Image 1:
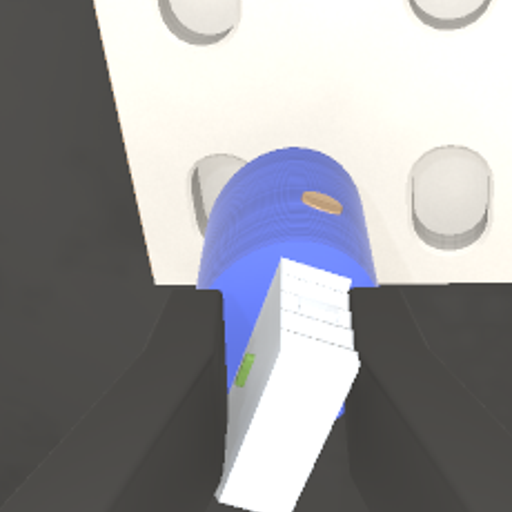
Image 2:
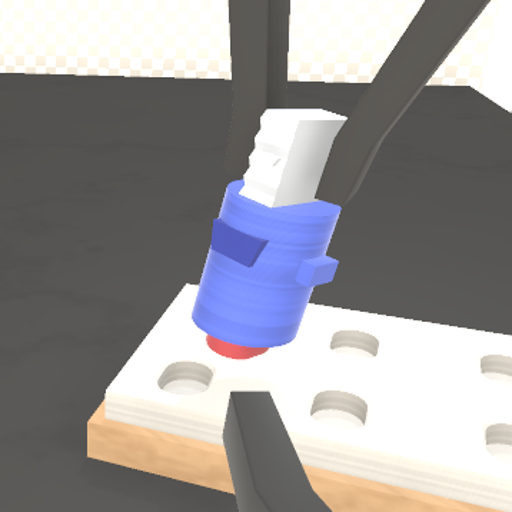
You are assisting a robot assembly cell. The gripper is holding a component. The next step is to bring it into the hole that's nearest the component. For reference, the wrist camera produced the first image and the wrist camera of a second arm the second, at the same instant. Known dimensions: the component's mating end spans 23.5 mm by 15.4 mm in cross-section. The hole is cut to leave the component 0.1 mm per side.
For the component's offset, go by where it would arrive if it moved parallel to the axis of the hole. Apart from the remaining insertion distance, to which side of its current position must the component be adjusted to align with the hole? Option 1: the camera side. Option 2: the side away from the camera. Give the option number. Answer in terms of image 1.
2
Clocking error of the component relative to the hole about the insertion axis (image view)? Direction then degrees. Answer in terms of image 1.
CW 25 deg
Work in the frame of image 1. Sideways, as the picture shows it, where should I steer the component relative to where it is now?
Further left
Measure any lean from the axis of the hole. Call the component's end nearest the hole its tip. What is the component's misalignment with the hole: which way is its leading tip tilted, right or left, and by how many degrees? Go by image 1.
Left, 7 degrees
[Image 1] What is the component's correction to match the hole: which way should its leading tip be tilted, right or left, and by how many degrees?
Right, 7 degrees
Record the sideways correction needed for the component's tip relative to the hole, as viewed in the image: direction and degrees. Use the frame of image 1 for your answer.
Right, 7°
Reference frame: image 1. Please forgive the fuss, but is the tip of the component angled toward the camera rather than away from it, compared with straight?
No
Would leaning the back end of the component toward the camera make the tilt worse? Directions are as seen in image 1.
Yes
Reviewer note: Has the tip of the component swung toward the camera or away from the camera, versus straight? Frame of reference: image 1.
The tip has swung 8° away from the camera.
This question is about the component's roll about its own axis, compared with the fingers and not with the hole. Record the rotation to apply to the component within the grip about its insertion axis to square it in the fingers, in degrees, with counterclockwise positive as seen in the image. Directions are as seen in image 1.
+20°
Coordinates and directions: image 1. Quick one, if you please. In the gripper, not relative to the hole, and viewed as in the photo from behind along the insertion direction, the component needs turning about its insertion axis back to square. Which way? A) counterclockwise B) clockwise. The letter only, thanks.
A
